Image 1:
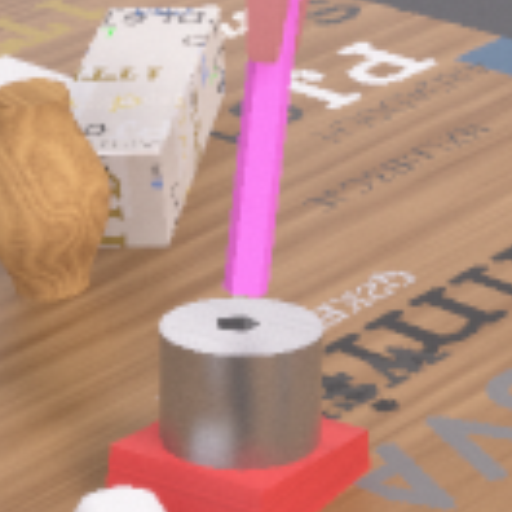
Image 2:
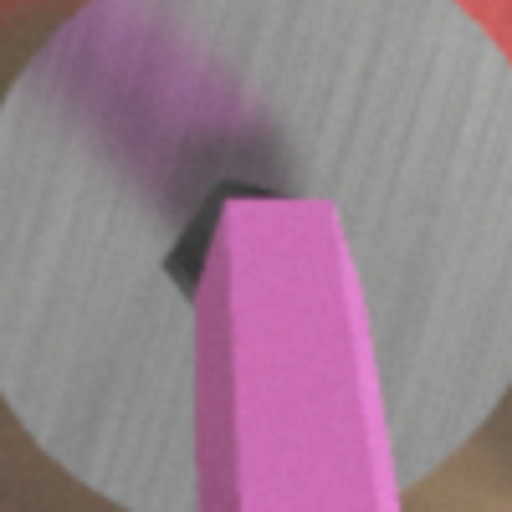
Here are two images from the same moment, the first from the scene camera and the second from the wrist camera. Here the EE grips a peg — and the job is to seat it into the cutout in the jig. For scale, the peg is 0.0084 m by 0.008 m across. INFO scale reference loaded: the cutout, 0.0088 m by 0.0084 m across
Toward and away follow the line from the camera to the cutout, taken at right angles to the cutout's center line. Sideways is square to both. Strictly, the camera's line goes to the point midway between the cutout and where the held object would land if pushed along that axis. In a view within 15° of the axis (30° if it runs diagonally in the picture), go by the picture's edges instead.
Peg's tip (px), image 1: (245, 291)
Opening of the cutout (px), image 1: (237, 323)
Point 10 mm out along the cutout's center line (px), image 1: (238, 274)
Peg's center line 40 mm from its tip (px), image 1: (268, 81)
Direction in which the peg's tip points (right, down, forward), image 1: [-0.12, 0.97, 0.22]
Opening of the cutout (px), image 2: (248, 259)
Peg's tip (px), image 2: (278, 269)
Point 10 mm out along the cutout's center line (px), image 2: (283, 322)
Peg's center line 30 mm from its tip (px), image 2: (296, 461)
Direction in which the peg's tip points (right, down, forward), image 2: [0.00, 0.00, 1.00]
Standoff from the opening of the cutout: 7 mm
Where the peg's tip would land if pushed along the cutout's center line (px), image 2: (255, 228)
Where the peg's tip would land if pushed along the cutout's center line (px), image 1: (245, 325)
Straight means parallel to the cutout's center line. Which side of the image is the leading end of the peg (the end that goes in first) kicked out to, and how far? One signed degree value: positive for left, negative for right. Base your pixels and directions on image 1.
5°
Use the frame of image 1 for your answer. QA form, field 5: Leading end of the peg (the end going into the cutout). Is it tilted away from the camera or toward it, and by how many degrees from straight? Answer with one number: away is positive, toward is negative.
-8°
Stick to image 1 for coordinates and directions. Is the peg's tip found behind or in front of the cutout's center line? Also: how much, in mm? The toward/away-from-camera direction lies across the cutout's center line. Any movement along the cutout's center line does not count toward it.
In front, 1 mm
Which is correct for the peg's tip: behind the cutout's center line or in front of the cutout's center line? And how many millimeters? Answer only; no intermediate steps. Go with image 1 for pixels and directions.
In front, 1 mm
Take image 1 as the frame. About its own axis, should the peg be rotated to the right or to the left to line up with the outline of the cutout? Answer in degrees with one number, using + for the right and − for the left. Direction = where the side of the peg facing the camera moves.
-17
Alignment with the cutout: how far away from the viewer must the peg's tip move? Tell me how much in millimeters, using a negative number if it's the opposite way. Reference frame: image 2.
1
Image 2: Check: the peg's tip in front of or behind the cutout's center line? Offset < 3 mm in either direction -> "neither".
neither
